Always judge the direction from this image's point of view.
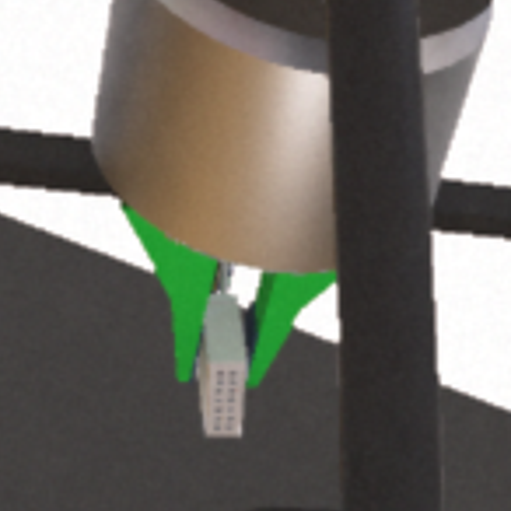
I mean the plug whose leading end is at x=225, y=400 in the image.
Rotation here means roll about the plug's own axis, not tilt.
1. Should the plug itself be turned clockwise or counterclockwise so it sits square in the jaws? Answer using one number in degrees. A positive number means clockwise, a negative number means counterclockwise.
7
